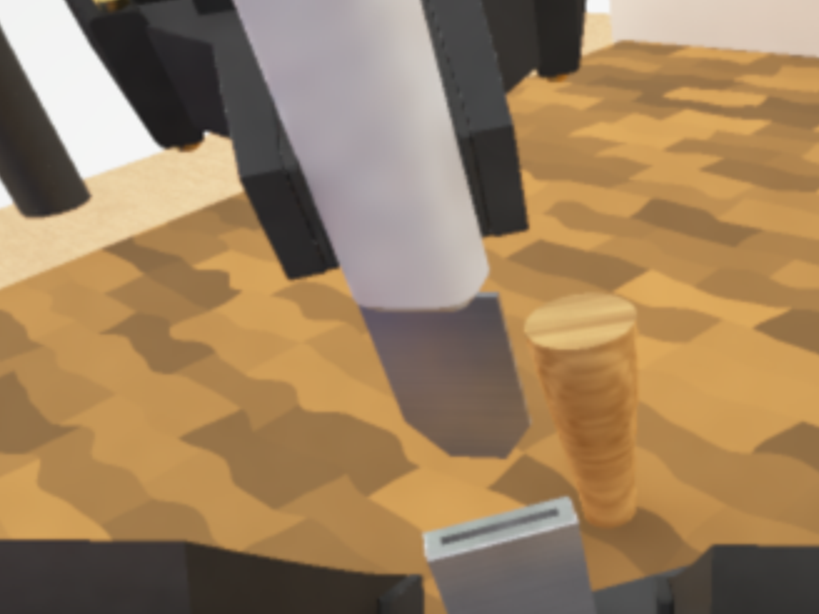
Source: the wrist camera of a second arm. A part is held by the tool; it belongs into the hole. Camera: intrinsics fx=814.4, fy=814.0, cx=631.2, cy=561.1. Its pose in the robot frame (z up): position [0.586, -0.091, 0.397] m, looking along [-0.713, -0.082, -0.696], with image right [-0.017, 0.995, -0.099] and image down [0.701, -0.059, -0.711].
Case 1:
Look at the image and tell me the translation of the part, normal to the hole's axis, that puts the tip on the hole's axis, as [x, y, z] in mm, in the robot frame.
[-5.0, -1.4, 0.0]
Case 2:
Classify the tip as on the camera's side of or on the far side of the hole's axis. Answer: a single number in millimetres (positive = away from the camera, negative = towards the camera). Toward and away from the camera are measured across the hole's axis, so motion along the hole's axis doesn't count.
-5
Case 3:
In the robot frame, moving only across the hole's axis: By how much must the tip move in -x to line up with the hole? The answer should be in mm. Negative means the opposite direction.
5
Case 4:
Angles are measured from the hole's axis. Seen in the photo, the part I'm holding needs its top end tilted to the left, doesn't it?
No
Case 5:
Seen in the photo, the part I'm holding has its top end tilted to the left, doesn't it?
Yes
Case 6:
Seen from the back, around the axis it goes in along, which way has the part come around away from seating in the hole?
Clockwise
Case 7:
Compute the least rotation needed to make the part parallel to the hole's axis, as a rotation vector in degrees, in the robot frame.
[0, -4, 0]
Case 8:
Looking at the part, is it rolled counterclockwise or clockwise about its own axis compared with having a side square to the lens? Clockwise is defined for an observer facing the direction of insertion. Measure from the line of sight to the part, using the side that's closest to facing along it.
Clockwise
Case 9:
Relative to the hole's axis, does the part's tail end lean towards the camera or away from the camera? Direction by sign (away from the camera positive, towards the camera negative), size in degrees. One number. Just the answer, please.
-4
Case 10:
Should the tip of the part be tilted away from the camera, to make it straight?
No
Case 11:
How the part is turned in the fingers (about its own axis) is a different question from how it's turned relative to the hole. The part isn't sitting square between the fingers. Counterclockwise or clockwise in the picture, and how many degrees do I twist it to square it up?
Counterclockwise, 27°
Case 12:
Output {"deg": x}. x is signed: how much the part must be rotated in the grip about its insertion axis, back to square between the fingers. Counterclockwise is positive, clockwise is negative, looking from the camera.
{"deg": 27}
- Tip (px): x=478, y=456
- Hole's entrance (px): x=499, y=526
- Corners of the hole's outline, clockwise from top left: x=439, y=537, x=557, y=507, x=559, y=515, x=440, y=545
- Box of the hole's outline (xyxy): [439, 507, 559, 545]
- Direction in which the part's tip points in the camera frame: [0.11, 0.66, 0.74]
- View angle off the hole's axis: 50°
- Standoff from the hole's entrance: 21 mm
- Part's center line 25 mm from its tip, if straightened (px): x=442, y=330
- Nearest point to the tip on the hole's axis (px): x=475, y=440
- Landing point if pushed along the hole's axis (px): x=503, y=543
